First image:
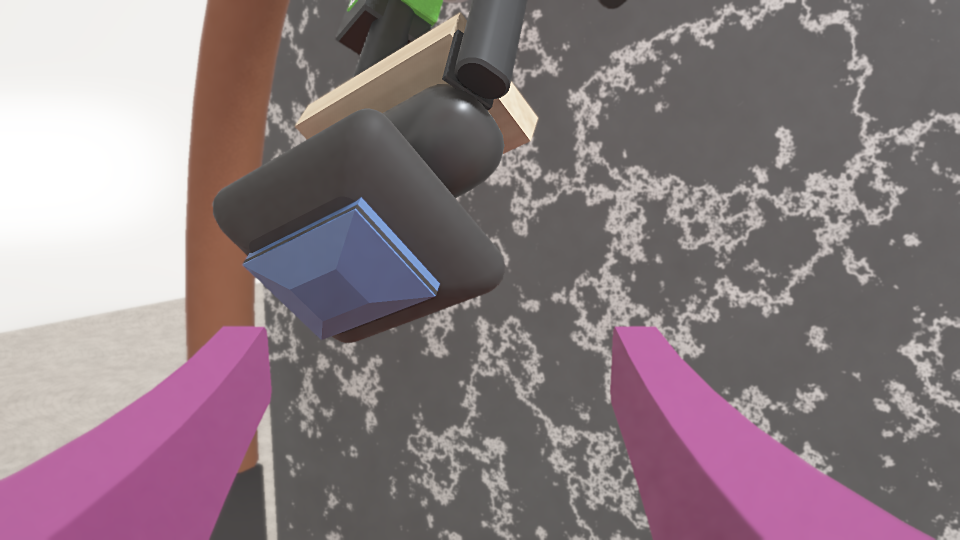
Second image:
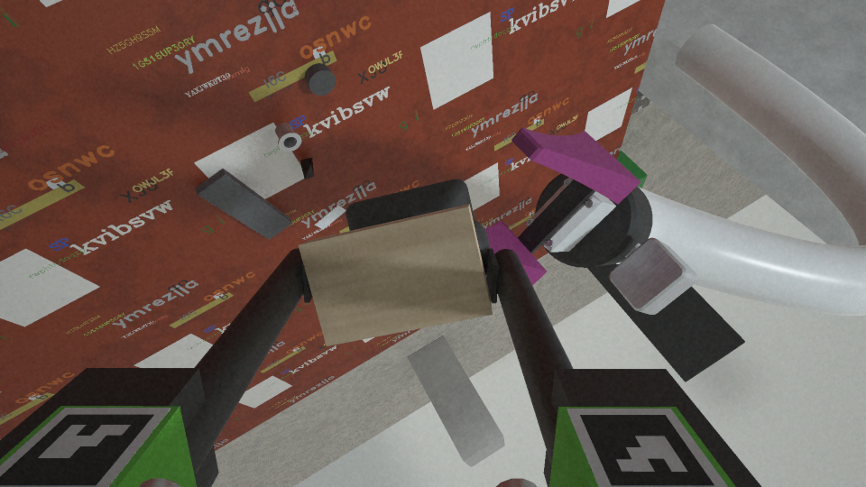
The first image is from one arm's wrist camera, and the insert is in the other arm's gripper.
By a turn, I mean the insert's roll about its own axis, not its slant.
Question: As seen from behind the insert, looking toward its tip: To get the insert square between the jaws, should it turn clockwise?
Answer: yes
